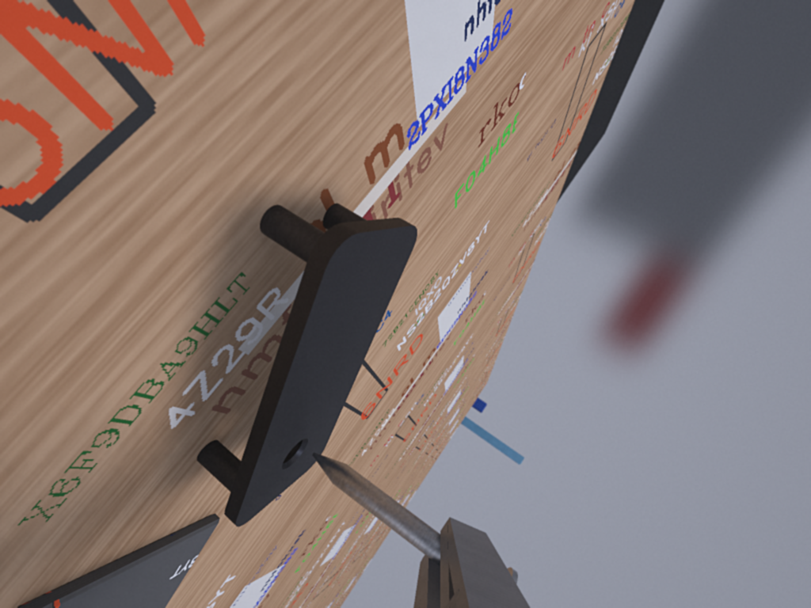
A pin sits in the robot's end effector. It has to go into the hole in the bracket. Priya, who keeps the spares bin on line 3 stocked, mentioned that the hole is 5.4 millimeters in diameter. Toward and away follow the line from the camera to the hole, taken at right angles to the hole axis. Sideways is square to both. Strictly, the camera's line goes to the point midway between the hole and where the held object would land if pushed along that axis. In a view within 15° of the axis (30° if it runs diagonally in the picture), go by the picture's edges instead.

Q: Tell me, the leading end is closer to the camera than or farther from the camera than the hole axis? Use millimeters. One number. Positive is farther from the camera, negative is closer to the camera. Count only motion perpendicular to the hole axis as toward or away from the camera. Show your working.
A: Leading end at (313, 453), hole at (295, 453)
Gap along the axis ≈ 2.2 mm
Pushed straight in, it lands at (304, 446)
Its miss has a component of 3.2 px farther from the camera
Scale that way ≈ 1.48 px/mm
Offset = 3.2 / 1.48 = 2.2 mm
So: +2.2
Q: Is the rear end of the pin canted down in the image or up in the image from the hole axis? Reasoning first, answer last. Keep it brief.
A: Leading end at (313, 453)
20 mm back along its center line: (397, 517)
If it were straight, that would be at (394, 521)
The difference has a component of 4.7 px up in the image
At about 5.88 px/mm, that's 4.7 / 5.88 = 0.8 mm
Its rear end leans asin(0.8 / 20) = 2° that way, so its leading end points down in the image
So: up
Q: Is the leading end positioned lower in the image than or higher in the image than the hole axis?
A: higher
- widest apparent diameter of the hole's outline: 31 px
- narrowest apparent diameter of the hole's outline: 8 px
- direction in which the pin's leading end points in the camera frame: [-0.83, -0.51, 0.23]
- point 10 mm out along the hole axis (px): (334, 486)
